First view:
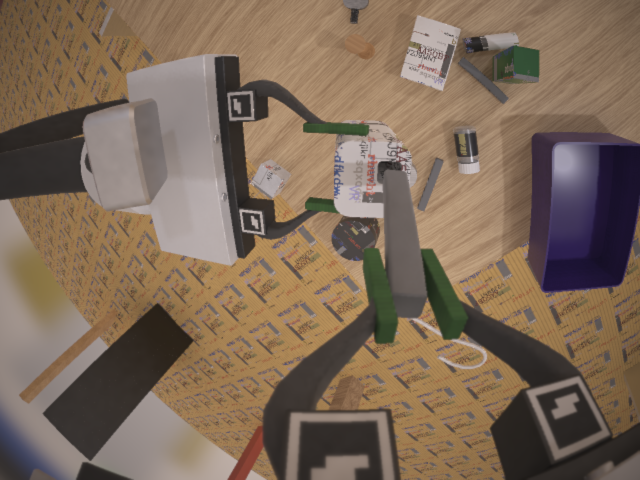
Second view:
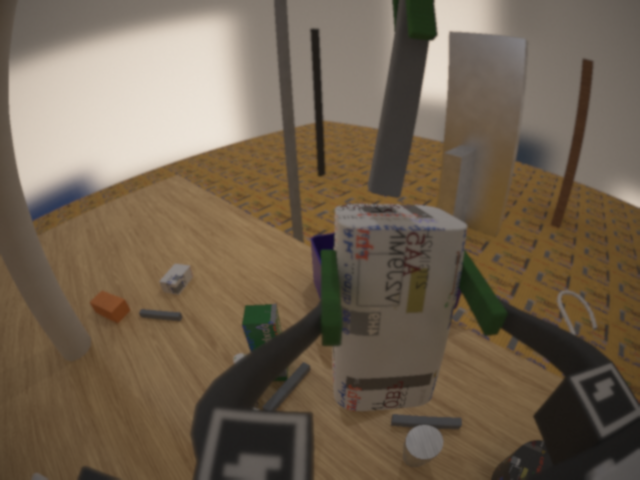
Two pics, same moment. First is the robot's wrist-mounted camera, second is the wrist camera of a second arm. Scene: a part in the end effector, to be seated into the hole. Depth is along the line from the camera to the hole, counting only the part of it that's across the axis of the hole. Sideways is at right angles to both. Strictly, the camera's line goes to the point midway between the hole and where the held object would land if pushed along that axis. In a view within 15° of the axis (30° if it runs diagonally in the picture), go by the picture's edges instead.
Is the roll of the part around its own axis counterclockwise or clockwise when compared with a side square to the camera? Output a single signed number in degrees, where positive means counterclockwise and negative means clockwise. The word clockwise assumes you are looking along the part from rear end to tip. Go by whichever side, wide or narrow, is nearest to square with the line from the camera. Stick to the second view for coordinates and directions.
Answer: 12.8

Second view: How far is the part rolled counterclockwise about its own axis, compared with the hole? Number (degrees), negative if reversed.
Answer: -0.6

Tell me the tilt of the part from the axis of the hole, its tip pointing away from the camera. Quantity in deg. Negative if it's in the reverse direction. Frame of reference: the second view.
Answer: 3.1

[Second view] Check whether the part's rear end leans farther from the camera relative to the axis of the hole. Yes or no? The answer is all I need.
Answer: no

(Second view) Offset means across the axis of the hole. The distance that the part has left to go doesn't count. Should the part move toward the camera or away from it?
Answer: toward

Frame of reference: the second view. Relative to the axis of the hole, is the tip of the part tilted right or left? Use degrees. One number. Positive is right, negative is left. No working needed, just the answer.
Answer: -9.6

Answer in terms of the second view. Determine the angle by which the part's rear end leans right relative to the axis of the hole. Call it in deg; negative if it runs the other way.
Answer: 9.6

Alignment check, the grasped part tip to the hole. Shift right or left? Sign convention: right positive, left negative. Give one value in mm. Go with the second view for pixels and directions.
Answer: -1.2

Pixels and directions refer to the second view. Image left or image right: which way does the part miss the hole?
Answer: Image right

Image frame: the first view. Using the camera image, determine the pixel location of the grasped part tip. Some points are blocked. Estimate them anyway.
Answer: (394, 180)

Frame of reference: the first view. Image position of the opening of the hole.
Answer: (389, 172)

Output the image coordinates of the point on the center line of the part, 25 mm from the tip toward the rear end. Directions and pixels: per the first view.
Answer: (398, 211)

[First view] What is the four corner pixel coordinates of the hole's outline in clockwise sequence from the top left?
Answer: (378, 160), (402, 161), (400, 184), (376, 183)

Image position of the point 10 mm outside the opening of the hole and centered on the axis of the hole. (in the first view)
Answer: (392, 180)

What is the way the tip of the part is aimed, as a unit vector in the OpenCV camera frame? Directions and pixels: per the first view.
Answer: [0.15, -0.63, 0.76]

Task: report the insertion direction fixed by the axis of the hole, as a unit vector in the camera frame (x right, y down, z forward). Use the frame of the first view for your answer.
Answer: [0.06, -0.51, 0.86]

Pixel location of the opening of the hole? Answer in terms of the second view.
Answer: (378, 209)

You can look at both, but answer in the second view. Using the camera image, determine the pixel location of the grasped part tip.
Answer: (383, 192)

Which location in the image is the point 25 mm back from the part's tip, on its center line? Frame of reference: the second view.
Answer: (397, 119)

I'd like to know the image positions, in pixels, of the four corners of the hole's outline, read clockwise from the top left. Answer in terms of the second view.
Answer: (360, 206), (391, 206), (399, 213), (364, 212)

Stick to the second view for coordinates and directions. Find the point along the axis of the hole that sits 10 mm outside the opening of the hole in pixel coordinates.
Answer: (379, 179)

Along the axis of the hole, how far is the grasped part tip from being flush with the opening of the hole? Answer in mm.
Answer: 5.4 mm

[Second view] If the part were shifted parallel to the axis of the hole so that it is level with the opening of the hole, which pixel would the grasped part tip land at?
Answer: (382, 208)

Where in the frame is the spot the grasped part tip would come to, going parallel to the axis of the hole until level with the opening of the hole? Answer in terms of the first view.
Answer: (392, 176)

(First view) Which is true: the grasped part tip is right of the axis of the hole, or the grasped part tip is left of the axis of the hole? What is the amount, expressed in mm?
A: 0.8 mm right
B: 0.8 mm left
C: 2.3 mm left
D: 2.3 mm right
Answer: A

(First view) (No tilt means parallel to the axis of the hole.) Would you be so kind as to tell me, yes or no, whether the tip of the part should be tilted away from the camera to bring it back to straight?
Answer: Yes

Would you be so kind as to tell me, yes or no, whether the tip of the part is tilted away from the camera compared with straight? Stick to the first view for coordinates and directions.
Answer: No
